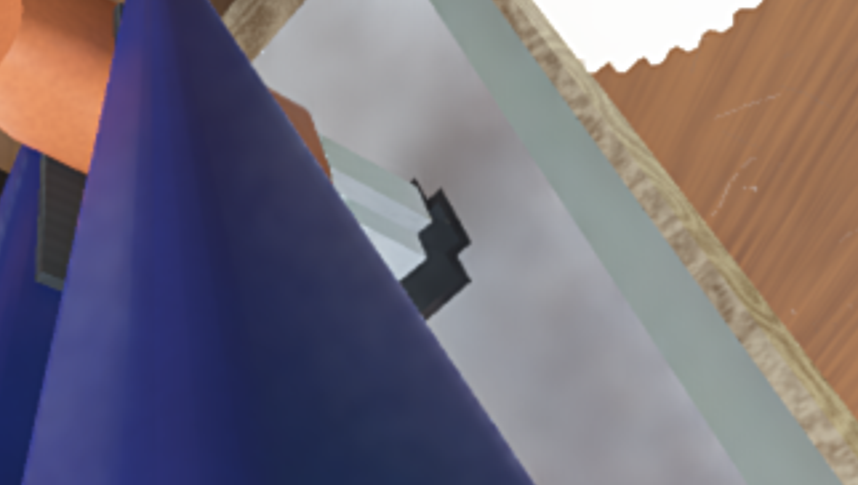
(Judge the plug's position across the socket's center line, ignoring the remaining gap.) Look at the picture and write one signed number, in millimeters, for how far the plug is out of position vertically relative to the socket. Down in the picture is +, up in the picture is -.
-1 mm
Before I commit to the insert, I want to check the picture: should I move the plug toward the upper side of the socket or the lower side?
Move it toward the lower side in the picture.
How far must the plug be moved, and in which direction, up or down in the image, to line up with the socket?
1 mm down
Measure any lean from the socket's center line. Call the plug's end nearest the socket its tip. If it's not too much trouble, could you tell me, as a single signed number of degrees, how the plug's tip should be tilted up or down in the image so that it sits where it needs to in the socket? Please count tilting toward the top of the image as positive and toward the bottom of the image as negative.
+8°
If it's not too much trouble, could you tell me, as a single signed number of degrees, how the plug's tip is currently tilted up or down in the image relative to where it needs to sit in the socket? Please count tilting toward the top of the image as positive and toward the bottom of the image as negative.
-8°
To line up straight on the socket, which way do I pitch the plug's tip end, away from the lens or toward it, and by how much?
Away from the lens, 4°
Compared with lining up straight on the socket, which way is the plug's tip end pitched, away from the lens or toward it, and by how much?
Toward the lens, 4°
